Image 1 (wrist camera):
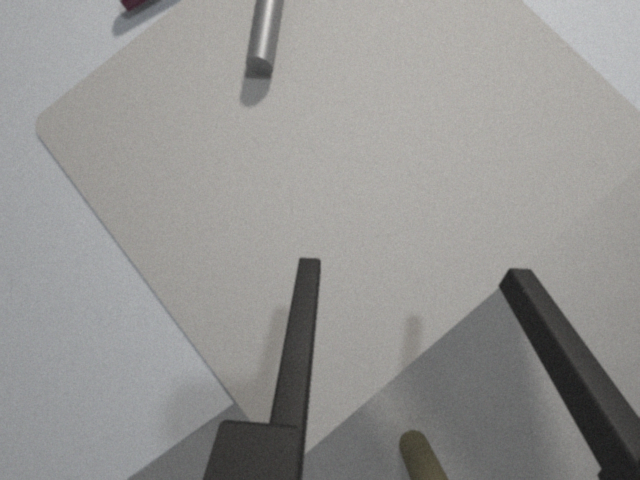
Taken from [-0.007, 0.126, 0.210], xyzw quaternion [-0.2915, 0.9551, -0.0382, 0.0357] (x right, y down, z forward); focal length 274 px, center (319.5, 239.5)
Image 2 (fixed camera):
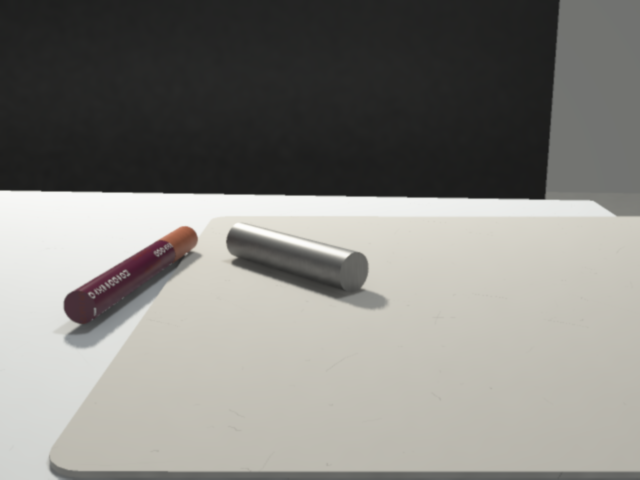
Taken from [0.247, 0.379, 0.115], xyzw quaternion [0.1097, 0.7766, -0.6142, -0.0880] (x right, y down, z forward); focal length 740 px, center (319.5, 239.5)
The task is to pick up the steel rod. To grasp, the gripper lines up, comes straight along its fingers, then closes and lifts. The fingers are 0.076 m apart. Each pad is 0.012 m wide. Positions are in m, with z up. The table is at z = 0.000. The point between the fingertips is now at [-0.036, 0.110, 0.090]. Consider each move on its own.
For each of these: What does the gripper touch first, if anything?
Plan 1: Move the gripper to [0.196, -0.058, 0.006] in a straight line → The marker
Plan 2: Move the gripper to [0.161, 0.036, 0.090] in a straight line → Nothing
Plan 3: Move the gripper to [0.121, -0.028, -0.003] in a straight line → The steel rod
